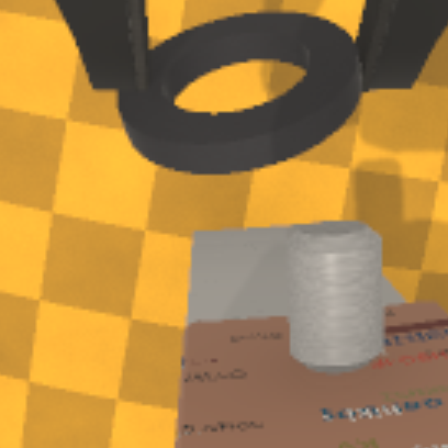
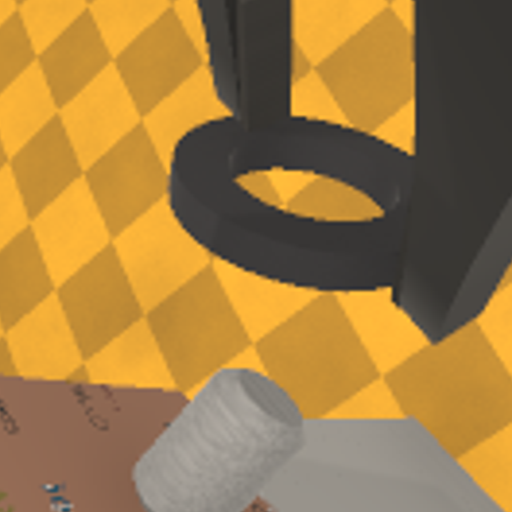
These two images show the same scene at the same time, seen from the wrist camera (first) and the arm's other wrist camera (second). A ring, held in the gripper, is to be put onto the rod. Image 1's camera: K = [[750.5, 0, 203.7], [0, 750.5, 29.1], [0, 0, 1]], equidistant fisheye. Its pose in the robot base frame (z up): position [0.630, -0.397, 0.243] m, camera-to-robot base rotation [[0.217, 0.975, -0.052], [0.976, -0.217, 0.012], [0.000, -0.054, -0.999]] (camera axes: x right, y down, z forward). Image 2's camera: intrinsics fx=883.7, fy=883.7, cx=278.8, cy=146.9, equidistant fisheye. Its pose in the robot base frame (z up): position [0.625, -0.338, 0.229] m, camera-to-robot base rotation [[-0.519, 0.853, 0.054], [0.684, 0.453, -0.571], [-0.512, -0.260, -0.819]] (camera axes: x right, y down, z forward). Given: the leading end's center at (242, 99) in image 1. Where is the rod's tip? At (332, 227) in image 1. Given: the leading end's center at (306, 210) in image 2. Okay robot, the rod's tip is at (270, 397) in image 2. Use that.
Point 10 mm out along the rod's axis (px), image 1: (329, 158)
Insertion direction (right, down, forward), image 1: [0.06, 1.00, -0.05]
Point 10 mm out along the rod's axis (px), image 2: (323, 337)
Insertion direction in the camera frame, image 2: [-0.62, 0.77, 0.14]
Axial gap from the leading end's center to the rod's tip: 19.4 mm
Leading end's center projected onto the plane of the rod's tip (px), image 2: (208, 328)
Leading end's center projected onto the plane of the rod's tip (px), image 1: (250, 236)

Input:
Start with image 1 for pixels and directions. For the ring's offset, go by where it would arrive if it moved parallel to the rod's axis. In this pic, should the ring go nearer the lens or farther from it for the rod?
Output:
Farther

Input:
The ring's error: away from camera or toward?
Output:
Toward the camera.

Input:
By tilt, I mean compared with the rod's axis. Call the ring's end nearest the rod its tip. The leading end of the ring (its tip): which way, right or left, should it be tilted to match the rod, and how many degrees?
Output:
Left, 6.8°

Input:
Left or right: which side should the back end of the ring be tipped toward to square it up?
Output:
Right

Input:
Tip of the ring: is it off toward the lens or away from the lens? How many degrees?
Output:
Away from the lens, 30.1°
